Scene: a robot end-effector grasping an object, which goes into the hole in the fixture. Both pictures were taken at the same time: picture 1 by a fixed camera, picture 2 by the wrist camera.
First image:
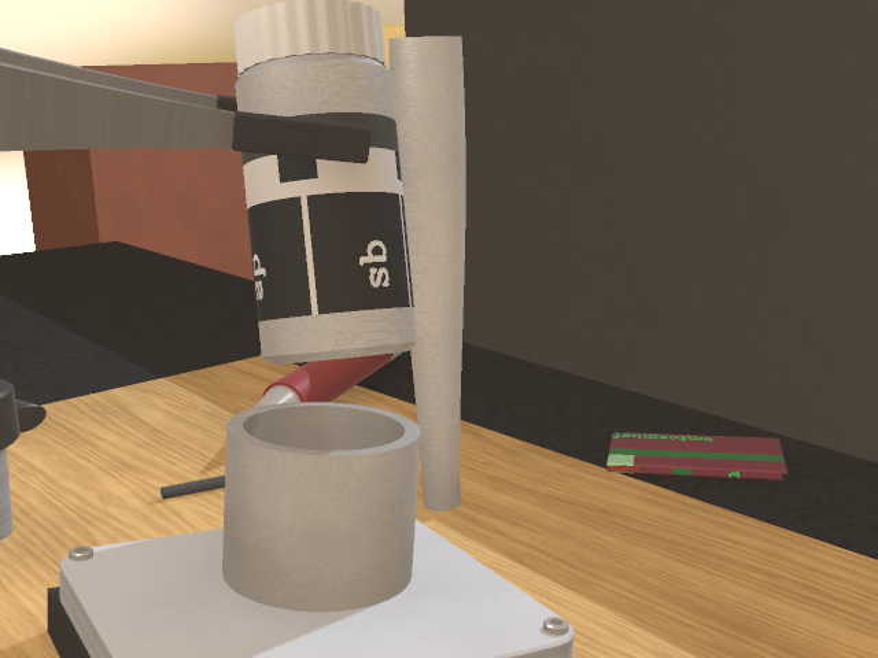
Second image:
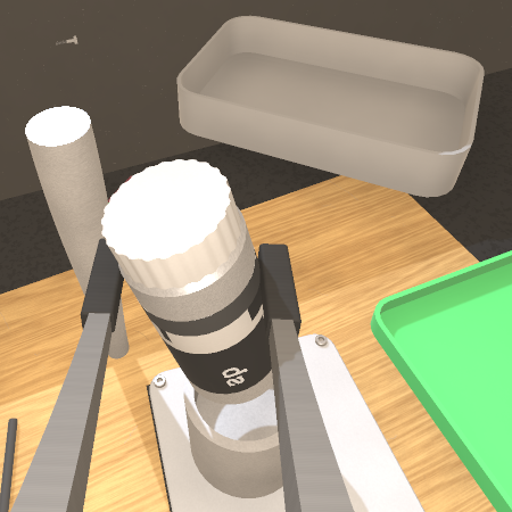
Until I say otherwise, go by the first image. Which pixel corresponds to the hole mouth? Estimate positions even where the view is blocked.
(324, 426)

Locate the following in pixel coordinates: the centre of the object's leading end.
(340, 357)

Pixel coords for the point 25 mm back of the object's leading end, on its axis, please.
(330, 252)

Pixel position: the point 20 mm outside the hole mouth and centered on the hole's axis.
(328, 343)

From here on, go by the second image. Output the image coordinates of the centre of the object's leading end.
(234, 355)

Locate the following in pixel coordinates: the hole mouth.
(245, 389)

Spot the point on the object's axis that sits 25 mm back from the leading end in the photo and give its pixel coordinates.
(217, 318)

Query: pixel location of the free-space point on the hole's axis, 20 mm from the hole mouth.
(244, 357)

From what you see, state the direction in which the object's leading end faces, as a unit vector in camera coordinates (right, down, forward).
[0.28, 0.70, 0.66]

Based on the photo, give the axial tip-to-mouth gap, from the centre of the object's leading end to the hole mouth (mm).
16.0 mm

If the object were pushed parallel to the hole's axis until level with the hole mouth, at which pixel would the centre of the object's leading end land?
(235, 380)

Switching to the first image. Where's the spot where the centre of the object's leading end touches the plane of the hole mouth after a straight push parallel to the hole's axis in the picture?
(337, 422)

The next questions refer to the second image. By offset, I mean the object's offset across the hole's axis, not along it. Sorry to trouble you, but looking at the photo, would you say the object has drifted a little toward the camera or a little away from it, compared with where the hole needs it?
away

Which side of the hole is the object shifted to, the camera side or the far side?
The far side, 3.6 mm.

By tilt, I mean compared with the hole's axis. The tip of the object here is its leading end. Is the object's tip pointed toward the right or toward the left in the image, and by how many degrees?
Toward the right, 12°

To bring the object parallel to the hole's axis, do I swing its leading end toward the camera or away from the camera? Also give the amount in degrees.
toward, 6°

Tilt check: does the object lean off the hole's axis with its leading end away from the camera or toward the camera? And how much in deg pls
away, 6°

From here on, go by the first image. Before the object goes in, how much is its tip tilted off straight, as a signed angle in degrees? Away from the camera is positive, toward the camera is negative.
-11°

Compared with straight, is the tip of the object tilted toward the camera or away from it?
The tip is tilted 11° toward the camera.
